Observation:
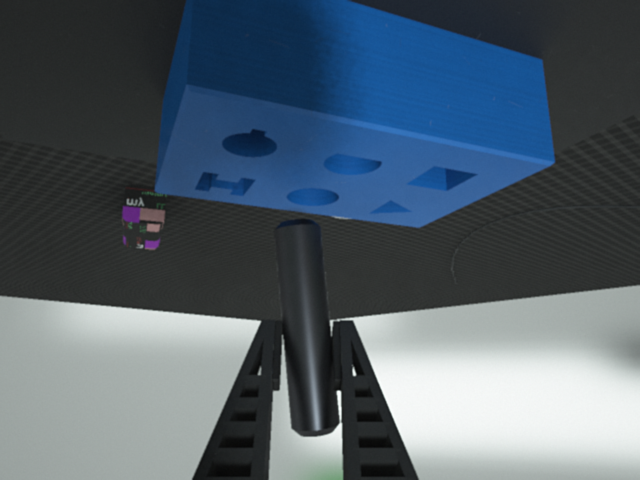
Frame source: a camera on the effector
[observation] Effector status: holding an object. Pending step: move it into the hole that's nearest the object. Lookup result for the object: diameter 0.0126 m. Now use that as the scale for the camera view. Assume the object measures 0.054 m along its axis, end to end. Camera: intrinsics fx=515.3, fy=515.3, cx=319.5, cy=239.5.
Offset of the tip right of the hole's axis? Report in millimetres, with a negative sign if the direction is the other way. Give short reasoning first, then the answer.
Tip at [296, 222], hole at [312, 197]
Gap along the axis ≈ 7.0 mm
Pushed straight in, it lands at [296, 197]
Its miss has a component of 15.8 px left
Scale that way ≈ 3.69 px/mm
Offset = 15.8 / 3.69 = 4.3 mm
Answer: -4.3
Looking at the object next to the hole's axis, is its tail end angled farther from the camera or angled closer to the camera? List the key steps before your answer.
If it were straight, the object would be seen about 73° from end-on
It's seen about 80° from end-on
Its tail end leans 80 - 73 = 7° farther from the camera, so its tip points closer to the camera
Answer: Farther
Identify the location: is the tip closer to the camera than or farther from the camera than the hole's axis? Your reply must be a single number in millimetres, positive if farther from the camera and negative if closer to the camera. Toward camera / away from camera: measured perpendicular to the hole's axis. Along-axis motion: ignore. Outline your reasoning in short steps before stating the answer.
Tip at [296, 222], hole at [312, 197]
Gap along the axis ≈ 7.0 mm
Pushed straight in, it lands at [296, 197]
Its miss has a component of 0.2 px farther from the camera
Scale that way ≈ 1.26 px/mm
Offset = 0.2 / 1.26 = 0.2 mm
Answer: 0.2
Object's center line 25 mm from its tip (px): [305, 316]
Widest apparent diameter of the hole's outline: 52 px
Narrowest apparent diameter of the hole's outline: 18 px
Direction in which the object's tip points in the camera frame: [-0.10, -0.98, 0.14]
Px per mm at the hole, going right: 3.7
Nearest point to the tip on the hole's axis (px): [312, 222]
